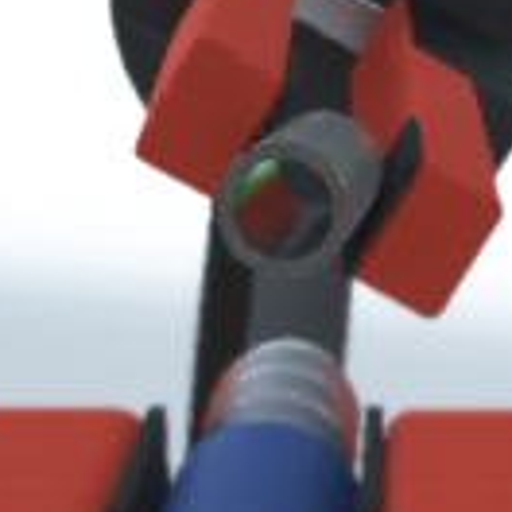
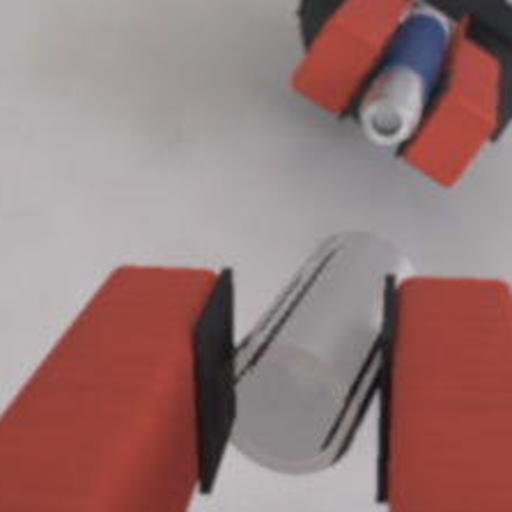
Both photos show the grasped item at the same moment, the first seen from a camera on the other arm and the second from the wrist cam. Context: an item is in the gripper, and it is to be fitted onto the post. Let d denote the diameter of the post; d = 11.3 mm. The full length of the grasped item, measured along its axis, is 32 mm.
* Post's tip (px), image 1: (290, 394)
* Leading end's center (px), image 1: (283, 209)
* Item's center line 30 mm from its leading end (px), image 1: (321, 172)
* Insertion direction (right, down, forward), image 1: [0.00, 0.28, -0.96]
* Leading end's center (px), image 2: (359, 287)
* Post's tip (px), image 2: (386, 122)
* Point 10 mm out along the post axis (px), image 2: (380, 136)
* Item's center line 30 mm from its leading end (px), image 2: (289, 401)
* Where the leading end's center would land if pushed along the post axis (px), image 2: (407, 141)
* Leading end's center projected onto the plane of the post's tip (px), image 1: (222, 406)

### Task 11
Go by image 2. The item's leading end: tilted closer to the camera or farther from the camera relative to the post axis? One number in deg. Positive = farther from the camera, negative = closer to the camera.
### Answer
-2

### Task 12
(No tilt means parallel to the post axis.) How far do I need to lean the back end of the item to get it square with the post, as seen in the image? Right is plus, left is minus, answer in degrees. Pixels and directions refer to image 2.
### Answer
6°

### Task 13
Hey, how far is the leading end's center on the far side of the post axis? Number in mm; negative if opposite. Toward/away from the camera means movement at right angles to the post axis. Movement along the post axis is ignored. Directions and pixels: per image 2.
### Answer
2.2

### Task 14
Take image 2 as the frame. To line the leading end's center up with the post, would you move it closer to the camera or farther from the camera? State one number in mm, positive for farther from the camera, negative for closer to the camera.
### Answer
-2.2
